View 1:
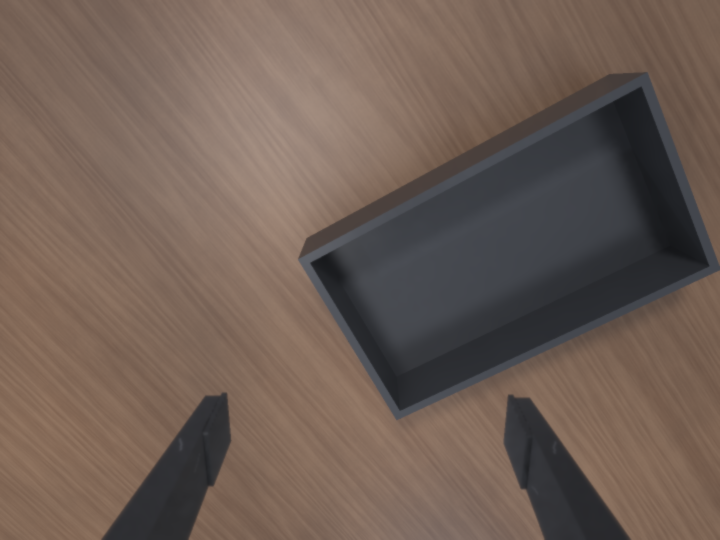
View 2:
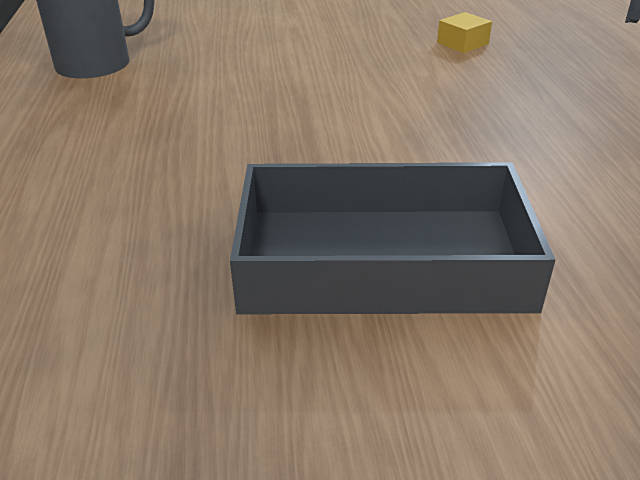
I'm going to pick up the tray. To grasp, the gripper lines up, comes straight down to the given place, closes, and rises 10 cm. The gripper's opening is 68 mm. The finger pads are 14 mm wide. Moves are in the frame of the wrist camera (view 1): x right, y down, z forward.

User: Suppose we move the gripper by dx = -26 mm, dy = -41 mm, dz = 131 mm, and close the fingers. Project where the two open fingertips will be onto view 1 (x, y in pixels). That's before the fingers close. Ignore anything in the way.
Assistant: (239, 259) and (380, 260)

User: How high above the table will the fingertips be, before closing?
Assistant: 23 mm

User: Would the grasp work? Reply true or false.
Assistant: true

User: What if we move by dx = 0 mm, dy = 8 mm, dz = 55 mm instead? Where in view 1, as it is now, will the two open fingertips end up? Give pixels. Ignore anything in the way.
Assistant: (266, 396) and (463, 397)

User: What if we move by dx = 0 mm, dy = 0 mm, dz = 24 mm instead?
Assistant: (249, 394) and (483, 396)

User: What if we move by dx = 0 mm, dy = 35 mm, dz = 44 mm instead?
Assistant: (260, 489) and (470, 491)

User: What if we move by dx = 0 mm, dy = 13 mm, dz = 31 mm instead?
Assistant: (251, 433) and (477, 435)
